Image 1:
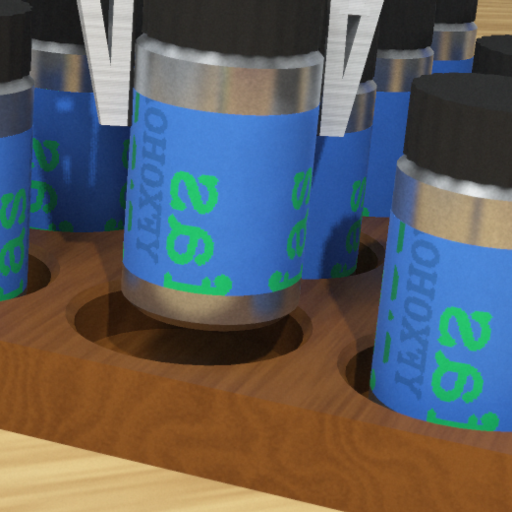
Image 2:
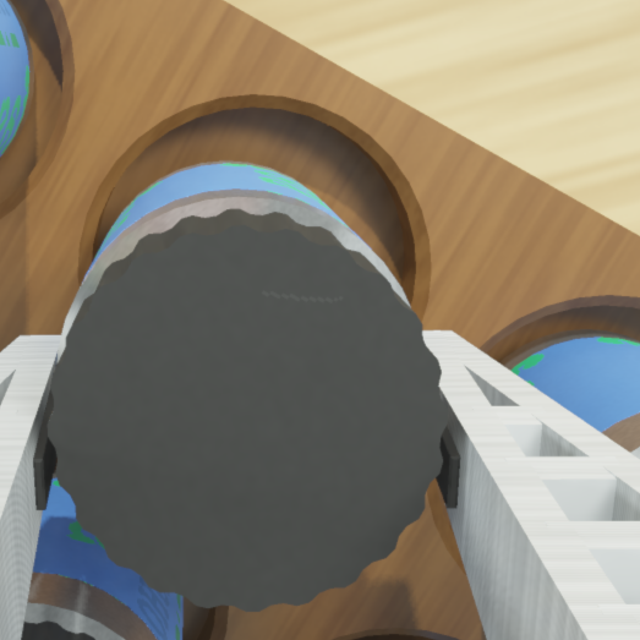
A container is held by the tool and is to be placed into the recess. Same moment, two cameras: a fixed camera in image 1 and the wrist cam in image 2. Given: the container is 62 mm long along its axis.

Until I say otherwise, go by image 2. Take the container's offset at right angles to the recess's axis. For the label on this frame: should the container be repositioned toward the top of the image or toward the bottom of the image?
Top
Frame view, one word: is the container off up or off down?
down
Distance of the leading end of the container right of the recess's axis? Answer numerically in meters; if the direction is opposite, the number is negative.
-0.0037
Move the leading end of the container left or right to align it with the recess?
Right
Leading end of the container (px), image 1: [210, 302]
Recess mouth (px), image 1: [190, 316]
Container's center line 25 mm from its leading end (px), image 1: [220, 173]
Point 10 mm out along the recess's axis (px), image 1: [194, 266]
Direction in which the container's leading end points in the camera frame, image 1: [-0.11, 0.94, 0.31]
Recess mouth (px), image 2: [253, 272]
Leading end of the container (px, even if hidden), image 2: [225, 289]
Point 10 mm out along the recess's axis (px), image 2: [257, 285]
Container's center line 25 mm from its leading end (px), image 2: [231, 328]
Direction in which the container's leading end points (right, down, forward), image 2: [0.05, -0.16, 0.99]
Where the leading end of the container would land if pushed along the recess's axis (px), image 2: [224, 286]
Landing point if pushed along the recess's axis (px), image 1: [209, 313]
